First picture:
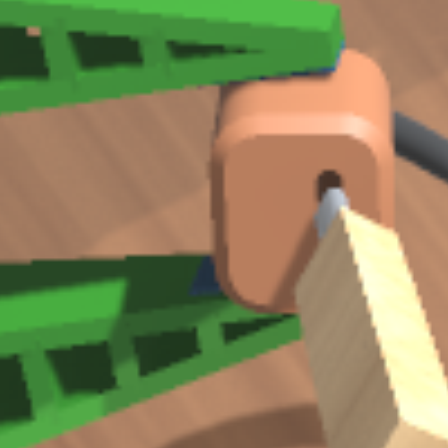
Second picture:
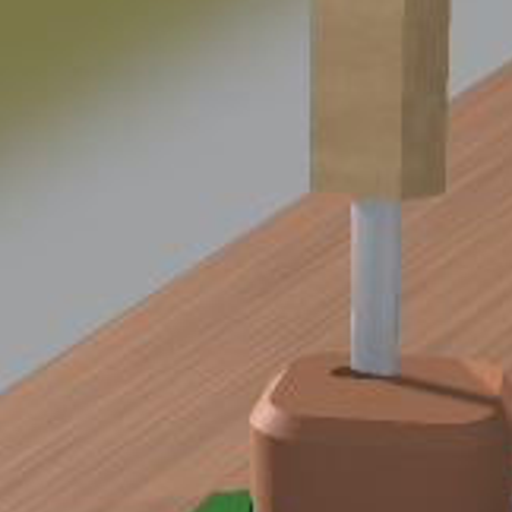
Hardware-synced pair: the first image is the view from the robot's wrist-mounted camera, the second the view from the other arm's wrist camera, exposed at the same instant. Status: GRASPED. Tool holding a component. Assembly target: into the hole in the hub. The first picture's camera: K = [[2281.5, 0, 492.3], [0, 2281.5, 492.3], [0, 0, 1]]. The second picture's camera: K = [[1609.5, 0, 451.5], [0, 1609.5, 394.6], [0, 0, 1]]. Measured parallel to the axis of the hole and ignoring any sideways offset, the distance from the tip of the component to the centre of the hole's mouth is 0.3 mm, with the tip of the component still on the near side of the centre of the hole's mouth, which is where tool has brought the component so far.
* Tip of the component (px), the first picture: (329, 206)
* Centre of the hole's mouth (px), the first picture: (329, 194)
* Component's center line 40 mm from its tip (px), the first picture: (379, 387)
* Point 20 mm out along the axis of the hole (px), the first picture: (328, 276)
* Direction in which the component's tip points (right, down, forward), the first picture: [-0.16, -0.46, 0.87]
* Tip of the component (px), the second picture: (373, 370)
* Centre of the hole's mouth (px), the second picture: (360, 373)
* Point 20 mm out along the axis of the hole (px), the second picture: (359, 116)
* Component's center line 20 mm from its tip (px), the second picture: (378, 109)
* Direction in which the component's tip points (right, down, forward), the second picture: [-0.03, 0.97, 0.26]
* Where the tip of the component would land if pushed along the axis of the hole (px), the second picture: (373, 373)
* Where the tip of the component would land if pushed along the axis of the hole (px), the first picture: (329, 205)
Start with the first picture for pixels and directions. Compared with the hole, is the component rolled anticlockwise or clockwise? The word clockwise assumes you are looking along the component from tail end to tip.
Clockwise
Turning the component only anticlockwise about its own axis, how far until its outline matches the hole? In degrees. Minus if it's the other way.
30
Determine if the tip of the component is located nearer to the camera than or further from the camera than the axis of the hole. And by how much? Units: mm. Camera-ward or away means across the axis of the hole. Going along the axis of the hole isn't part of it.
Further, 1.1 mm
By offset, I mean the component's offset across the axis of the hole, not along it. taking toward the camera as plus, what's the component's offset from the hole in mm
-1.1 mm
